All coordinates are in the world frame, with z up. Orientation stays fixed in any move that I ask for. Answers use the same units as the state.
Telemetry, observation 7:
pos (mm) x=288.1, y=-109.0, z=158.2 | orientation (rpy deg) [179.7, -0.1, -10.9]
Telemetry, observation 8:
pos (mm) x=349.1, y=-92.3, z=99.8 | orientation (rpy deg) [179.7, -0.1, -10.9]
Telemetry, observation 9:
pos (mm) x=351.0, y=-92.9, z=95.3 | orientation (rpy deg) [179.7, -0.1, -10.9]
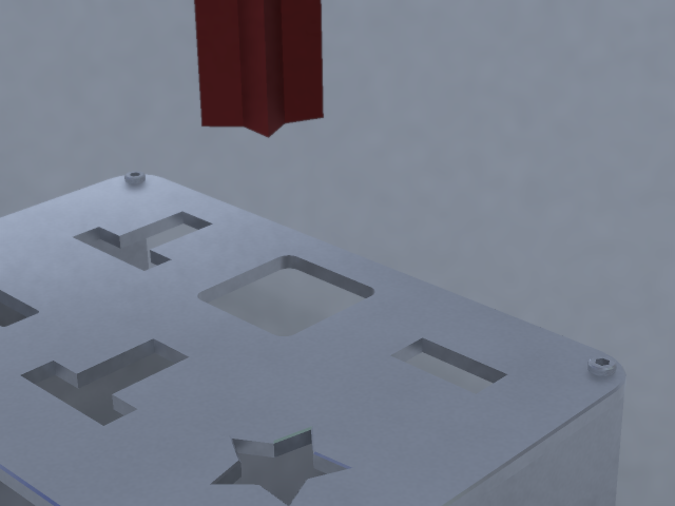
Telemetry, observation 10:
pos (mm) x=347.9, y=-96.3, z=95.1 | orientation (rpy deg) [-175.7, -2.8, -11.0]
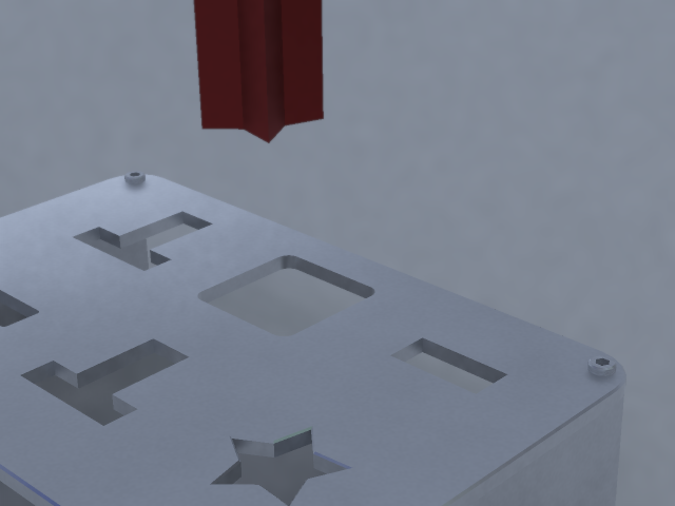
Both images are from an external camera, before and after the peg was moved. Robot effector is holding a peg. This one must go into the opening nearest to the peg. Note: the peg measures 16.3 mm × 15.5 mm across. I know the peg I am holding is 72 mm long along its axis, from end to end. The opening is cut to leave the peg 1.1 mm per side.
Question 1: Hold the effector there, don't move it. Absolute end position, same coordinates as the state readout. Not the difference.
x=347.9, y=-96.3, z=95.1
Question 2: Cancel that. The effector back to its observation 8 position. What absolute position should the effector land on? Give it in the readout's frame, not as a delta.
x=349.1, y=-92.3, z=99.8
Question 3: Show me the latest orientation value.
[-175.7, -2.8, -11.0]
